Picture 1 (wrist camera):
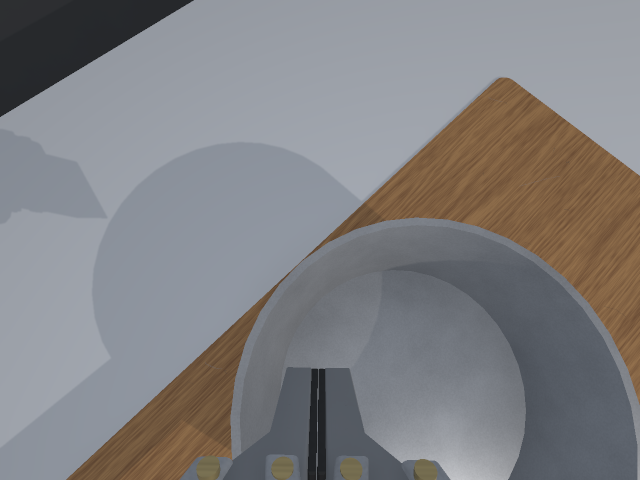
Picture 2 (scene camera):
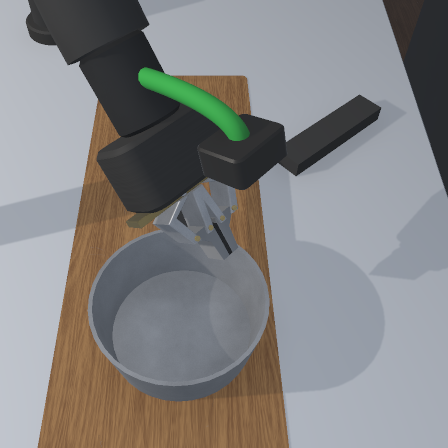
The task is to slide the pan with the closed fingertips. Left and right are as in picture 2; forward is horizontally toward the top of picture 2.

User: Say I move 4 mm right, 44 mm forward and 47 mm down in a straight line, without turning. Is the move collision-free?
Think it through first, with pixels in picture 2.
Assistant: Path of the gripper's tip: (223, 252) to (226, 243)
Height above the table: 90 mm to 43 mm
After 33 mm, a finger hits the pan at (224, 240).
Answer: No.
